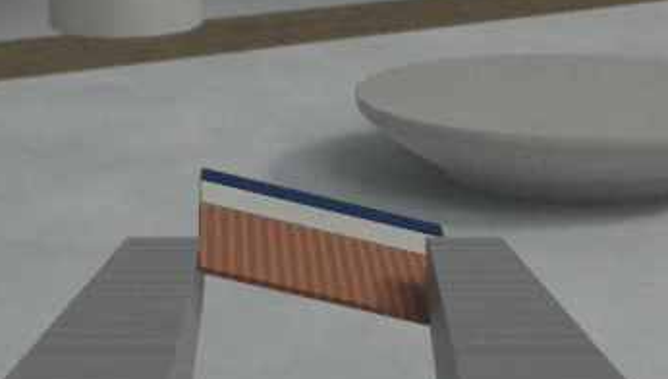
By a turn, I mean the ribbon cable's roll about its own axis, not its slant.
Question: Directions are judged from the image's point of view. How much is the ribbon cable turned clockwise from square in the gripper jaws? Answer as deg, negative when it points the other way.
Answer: 15
